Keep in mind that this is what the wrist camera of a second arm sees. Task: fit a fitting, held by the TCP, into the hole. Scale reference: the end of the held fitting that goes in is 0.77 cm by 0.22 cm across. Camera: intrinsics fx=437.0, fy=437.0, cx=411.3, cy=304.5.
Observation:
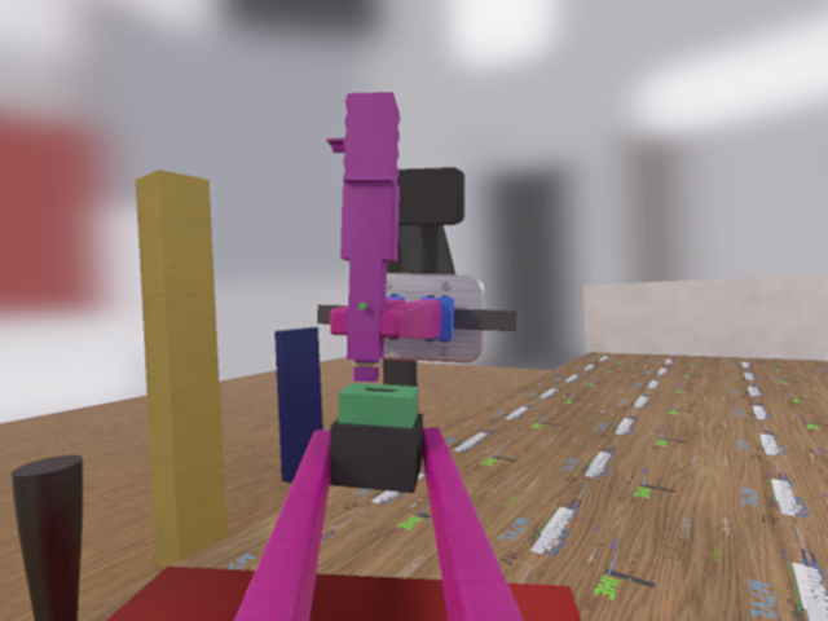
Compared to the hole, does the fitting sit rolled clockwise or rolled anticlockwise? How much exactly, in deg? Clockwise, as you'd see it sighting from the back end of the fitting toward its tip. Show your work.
Across its tip, its midline runs from (352, 380) to (377, 381)
Matched to the hole, that would run from (352, 380) to (377, 381)
So it's rolled about 0°
Answer: 0°
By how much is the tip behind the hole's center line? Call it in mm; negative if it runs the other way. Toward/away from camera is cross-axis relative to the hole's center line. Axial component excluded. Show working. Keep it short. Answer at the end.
Tip at (364, 381), hole at (380, 389)
Gap along the axis ≈ 0.2 mm
Pushed straight in, it lands at (364, 382)
Its miss has a component of 7.7 px away from the viewer
Scale that way ≈ 0.77 px/mm
Offset = 7.7 / 0.77 = 10.0 mm
Answer: 10.0
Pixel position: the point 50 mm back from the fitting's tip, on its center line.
(370, 211)
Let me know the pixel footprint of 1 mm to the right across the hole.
3.7
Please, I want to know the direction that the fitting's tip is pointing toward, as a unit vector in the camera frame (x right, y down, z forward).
[-0.03, 1.00, -0.01]
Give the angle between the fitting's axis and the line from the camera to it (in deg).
81°
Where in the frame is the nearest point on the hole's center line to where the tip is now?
(380, 389)
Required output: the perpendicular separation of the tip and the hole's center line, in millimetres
10.9 mm
